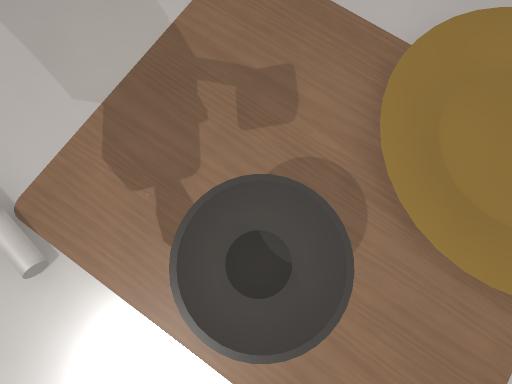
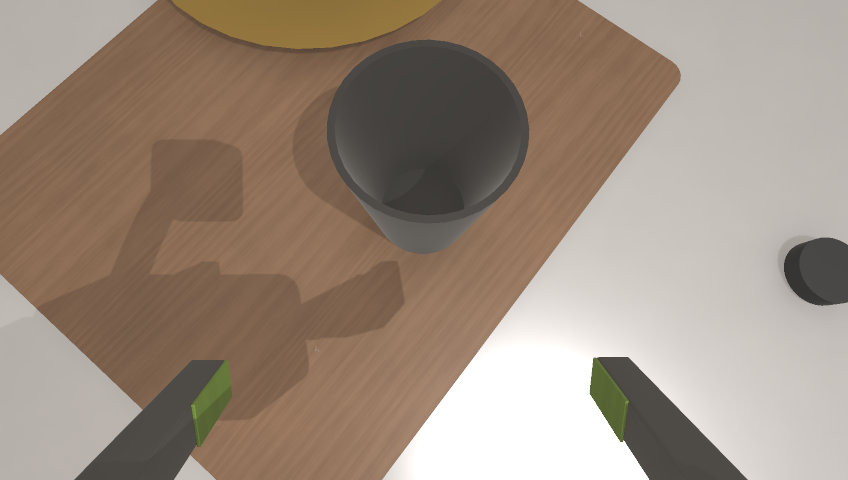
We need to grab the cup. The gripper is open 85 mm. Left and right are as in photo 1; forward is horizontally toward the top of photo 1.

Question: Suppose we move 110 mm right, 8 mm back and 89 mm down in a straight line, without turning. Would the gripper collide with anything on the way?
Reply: Yes.
